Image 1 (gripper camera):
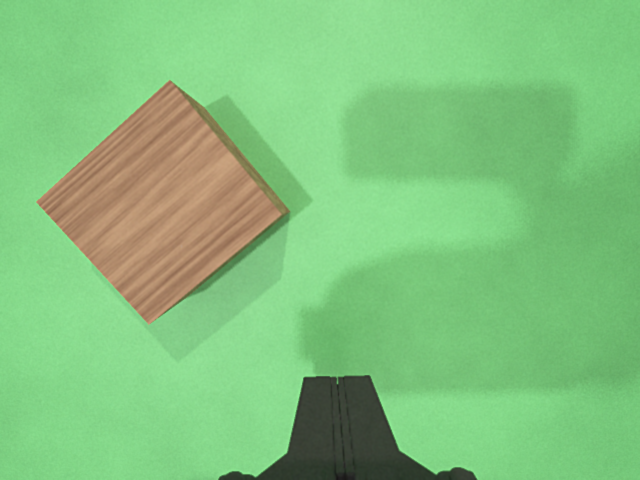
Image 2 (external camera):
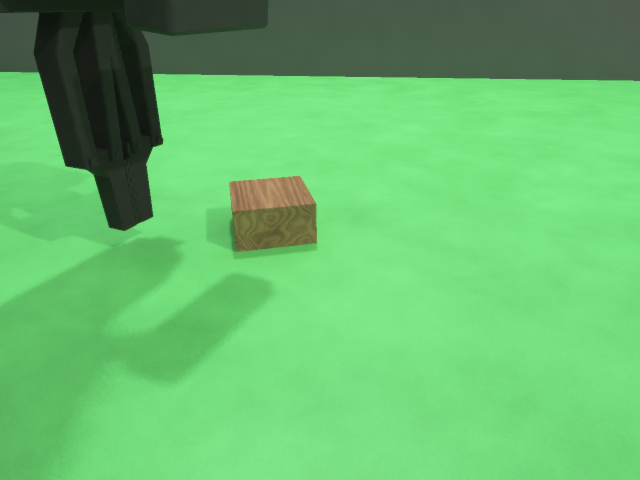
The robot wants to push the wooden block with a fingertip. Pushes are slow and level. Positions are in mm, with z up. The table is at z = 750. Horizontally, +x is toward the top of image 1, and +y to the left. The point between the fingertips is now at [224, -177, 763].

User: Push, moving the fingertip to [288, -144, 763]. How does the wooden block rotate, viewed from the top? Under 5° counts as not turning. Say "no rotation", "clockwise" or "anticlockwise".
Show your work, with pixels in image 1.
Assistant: The push goes from [337, 392] to [231, 194].
In image 1, it goes mostly up.
The center of mass is at [178, 207].
The push's line passes right of the center of mass.
Pushing up, right of the center of mass, turns it counterclockwise.
Answer: anticlockwise
